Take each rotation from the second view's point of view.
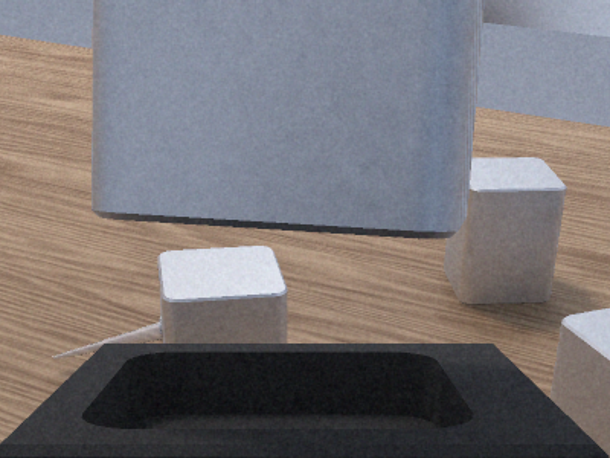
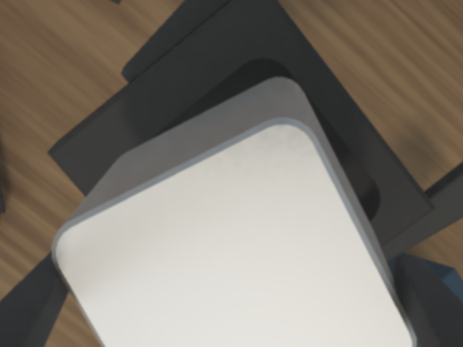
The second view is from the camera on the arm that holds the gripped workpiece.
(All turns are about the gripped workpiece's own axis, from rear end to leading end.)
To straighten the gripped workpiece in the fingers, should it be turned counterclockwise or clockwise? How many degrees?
Clockwise, 28.3°
